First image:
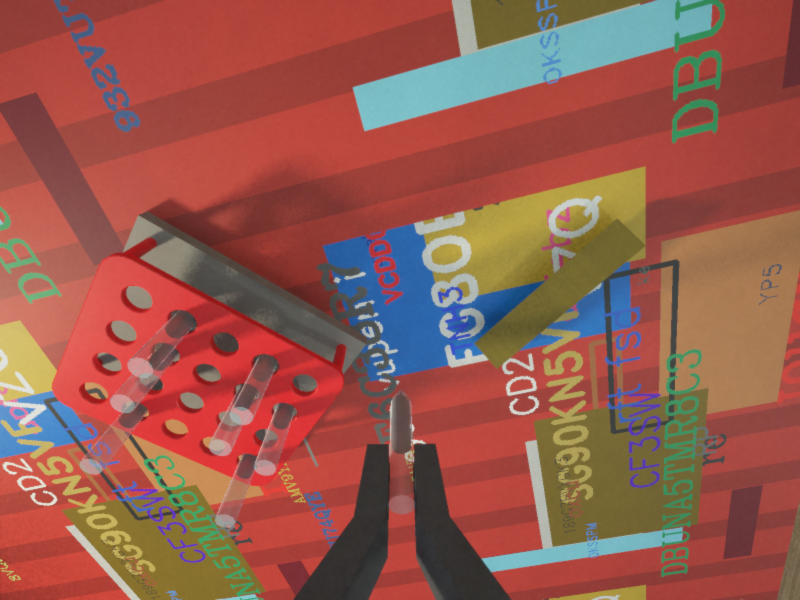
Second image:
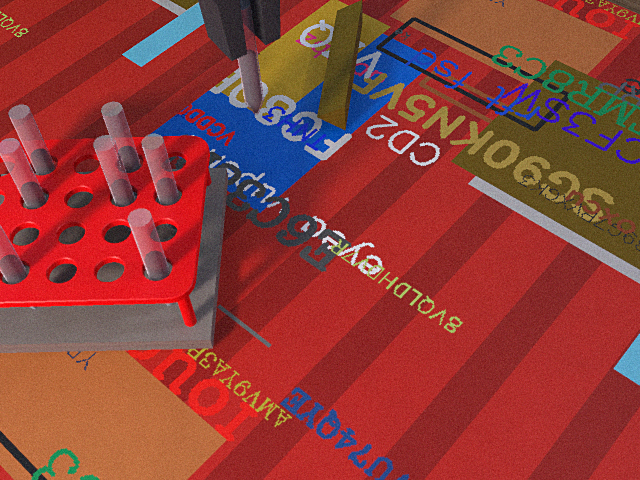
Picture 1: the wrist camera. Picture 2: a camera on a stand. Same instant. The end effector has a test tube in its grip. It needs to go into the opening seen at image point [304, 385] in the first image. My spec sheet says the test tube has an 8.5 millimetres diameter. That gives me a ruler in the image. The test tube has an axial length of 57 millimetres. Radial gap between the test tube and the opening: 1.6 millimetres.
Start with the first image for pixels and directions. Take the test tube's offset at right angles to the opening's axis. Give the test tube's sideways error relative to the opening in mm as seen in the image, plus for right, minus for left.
+42.2 mm
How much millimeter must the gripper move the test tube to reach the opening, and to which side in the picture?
42.2 mm to the left
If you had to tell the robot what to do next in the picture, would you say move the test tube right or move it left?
I'd say move it left.
